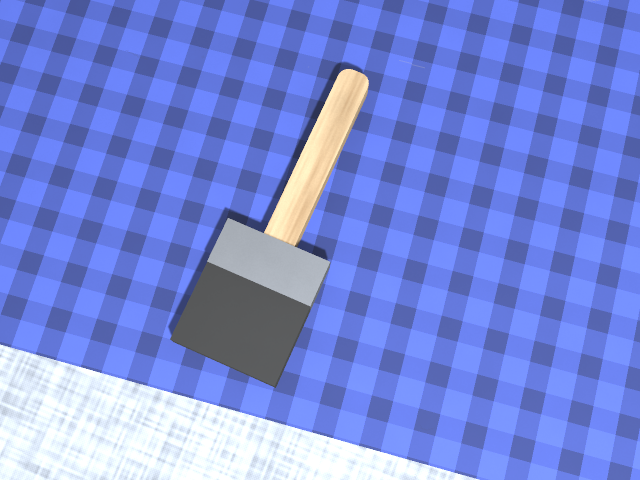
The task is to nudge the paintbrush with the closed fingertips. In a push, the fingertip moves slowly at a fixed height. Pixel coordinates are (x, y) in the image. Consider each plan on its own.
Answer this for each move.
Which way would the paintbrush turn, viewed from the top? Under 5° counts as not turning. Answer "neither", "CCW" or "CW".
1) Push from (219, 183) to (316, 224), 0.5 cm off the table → CW
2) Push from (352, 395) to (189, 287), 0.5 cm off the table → CW
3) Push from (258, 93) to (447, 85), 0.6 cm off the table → CW
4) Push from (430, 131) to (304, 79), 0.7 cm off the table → CCW
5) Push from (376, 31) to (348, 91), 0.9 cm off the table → neither
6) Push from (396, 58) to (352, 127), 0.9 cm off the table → neither
